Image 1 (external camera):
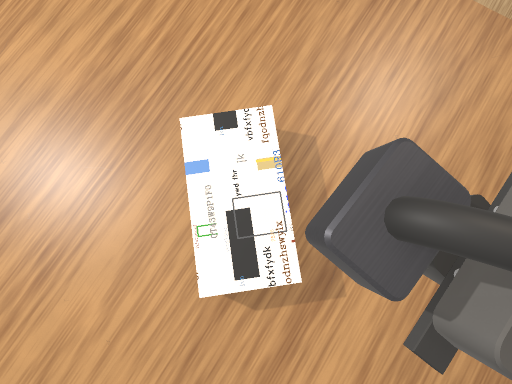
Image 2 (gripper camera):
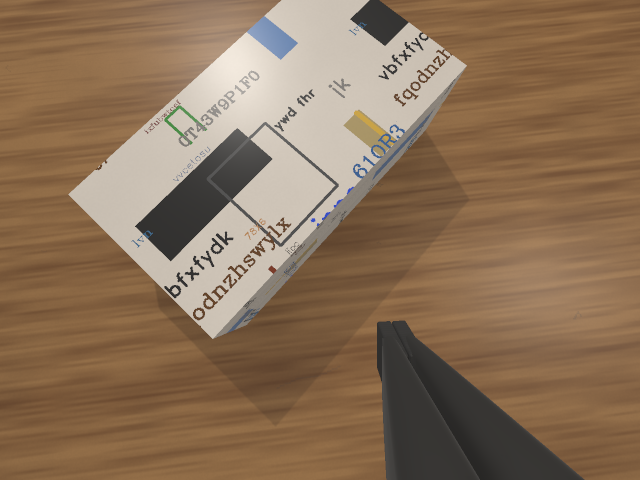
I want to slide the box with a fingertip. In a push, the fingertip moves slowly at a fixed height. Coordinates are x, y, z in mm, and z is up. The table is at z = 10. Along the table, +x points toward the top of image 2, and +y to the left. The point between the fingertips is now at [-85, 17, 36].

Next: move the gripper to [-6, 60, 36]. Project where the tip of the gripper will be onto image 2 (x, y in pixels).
[282, 147]

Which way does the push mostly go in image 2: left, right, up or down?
up

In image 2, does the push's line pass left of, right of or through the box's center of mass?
Through it

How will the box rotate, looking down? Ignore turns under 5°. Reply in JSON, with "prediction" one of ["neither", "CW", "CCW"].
{"prediction": "neither"}
